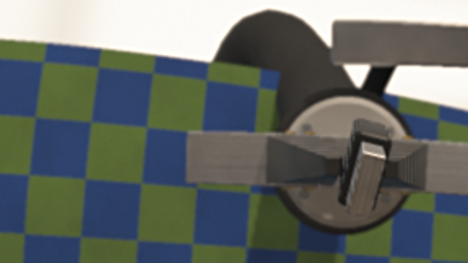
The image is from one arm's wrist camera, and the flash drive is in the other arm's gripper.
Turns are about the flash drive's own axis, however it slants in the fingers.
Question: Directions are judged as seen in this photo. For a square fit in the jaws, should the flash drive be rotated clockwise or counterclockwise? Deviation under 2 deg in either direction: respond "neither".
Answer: Counterclockwise
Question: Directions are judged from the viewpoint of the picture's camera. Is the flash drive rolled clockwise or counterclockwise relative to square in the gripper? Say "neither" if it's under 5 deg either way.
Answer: Clockwise
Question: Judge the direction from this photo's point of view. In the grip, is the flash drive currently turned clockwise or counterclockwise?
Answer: Clockwise
